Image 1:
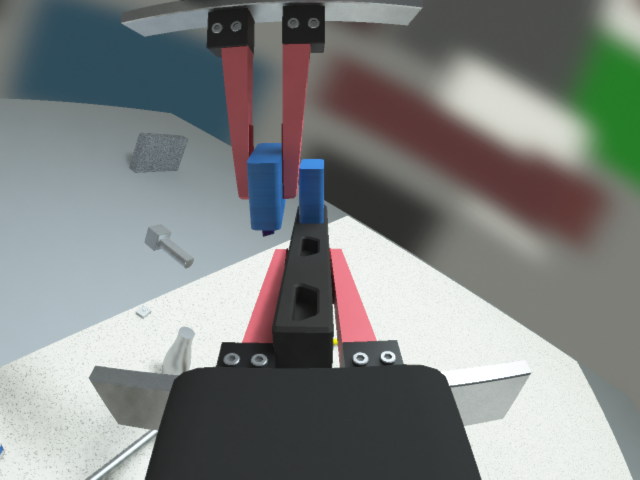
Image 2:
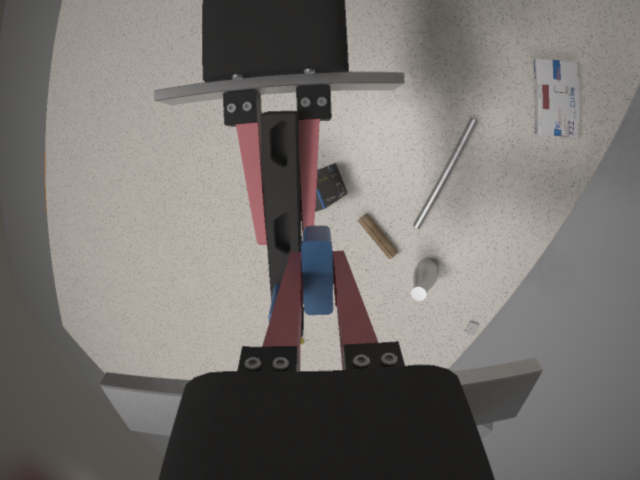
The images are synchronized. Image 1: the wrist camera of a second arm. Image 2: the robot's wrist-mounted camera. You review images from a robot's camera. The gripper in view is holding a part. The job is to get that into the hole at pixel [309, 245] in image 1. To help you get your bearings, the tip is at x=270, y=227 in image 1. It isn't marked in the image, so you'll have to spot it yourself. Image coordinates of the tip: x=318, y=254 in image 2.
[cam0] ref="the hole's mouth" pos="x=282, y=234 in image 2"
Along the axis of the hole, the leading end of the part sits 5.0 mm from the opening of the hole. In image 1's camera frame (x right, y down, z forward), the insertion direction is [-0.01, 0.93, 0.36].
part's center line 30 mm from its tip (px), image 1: x=267, y=163
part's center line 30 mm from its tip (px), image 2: x=317, y=275
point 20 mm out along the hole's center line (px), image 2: x=278, y=250
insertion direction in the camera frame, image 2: [-0.01, -0.38, 0.92]
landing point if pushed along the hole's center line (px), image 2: x=318, y=250
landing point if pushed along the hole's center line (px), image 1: x=270, y=237
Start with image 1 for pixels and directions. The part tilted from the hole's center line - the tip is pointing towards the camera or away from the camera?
away
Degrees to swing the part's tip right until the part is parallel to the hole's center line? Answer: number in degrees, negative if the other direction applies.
0.0
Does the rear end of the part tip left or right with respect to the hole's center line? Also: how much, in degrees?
0.0 degrees
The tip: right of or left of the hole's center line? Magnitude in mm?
left, 17.2 mm
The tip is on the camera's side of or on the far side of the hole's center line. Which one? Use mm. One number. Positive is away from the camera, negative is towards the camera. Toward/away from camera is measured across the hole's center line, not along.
10.8
